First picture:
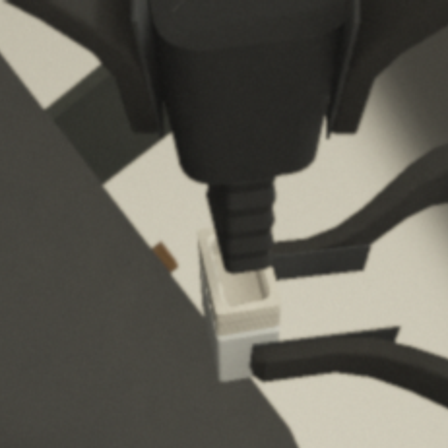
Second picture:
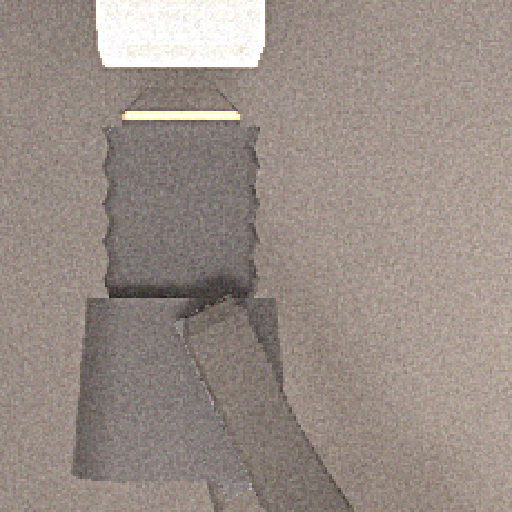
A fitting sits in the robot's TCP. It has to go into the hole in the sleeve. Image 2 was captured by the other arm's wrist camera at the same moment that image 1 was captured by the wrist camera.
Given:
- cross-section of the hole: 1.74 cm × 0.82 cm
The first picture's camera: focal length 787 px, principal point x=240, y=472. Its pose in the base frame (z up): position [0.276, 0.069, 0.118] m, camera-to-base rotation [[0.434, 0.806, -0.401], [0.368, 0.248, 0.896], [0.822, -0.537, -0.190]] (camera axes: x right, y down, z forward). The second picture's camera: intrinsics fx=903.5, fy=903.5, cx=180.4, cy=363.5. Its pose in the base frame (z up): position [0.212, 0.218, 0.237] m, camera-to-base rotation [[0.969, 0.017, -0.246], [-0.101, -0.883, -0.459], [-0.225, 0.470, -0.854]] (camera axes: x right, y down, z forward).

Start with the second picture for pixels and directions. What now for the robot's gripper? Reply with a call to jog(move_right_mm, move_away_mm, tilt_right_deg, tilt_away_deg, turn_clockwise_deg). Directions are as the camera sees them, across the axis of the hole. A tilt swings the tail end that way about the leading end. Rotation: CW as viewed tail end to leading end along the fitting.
jog(-0.1, 0.0, 0, 0, 0)

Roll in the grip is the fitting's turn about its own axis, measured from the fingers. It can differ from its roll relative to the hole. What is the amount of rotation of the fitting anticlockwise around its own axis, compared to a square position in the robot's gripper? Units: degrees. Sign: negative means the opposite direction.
12
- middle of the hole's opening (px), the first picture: x=238, y=266
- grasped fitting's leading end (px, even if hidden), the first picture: x=238, y=248
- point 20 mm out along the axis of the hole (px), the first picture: x=238, y=188
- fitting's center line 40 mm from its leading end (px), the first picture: x=238, y=57
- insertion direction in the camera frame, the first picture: [0.00, 0.45, 0.89]
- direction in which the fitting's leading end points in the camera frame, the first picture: [0.00, 0.45, 0.89]
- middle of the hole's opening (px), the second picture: x=180, y=54
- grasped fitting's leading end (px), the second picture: x=181, y=90
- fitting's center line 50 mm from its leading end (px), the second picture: x=181, y=447
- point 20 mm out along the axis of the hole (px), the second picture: x=180, y=200
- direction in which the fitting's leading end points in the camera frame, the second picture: [0.00, -1.00, -0.07]
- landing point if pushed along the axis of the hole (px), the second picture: x=181, y=54
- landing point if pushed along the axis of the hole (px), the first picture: x=238, y=266
